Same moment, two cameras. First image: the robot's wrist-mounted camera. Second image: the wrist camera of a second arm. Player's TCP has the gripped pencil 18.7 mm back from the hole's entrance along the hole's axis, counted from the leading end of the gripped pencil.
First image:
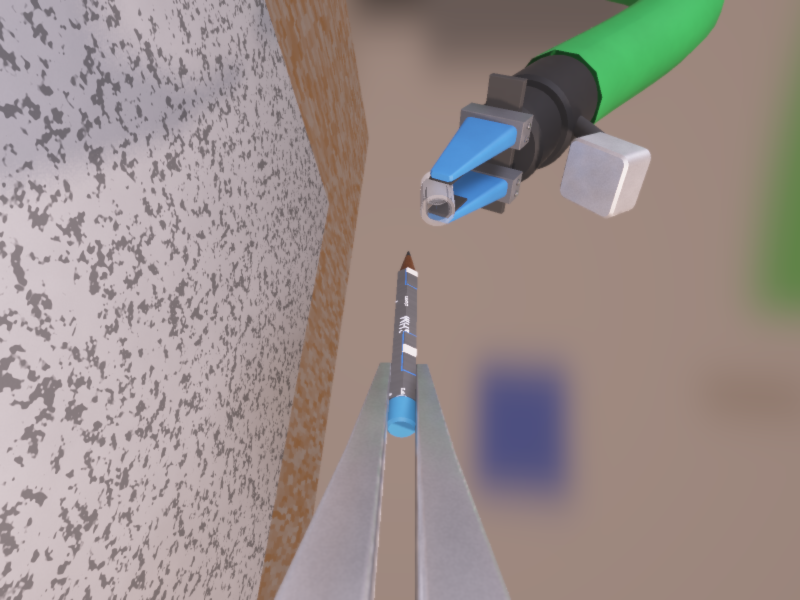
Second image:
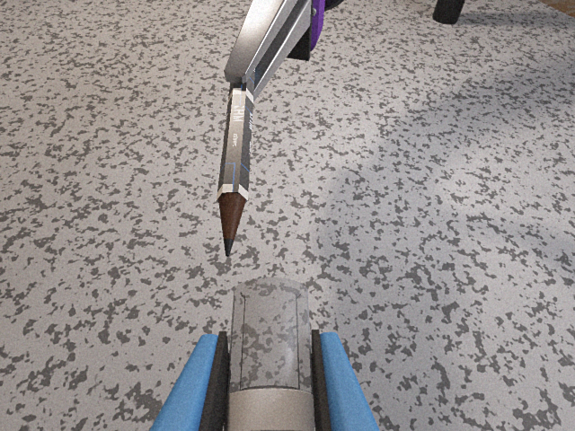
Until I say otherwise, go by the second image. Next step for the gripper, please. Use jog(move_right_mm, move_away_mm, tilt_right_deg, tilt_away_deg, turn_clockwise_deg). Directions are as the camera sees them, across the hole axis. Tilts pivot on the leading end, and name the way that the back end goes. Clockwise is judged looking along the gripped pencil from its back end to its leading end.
jog(12.5, -16.0, 0, 0, 0)
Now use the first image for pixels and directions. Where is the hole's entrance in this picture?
(437, 210)
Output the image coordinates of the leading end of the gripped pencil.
(408, 252)
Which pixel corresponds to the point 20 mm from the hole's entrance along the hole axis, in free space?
(438, 230)
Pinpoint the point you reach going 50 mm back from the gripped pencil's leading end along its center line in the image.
(405, 315)
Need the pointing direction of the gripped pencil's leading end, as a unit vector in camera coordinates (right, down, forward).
[0.03, -0.63, 0.78]
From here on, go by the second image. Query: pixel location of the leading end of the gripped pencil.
(227, 255)
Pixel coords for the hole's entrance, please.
(270, 293)
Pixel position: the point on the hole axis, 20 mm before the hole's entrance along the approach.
(271, 225)
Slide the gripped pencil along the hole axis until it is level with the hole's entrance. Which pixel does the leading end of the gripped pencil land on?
(222, 314)
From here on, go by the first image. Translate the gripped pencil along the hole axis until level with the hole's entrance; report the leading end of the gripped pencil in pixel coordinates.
(409, 233)
